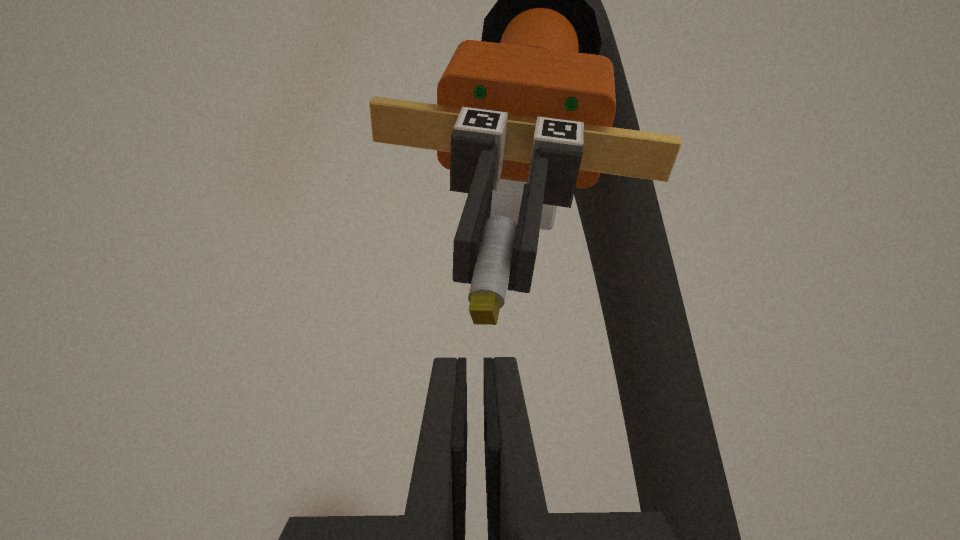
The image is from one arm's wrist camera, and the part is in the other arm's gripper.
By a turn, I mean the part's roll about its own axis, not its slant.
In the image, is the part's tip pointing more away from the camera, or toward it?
Toward

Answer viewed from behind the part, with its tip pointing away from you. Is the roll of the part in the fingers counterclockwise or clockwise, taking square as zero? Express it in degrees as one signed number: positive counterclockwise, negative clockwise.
-14

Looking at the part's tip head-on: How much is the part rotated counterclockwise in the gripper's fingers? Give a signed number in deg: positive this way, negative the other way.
14

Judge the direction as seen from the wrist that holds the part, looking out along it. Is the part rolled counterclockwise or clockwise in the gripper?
Clockwise
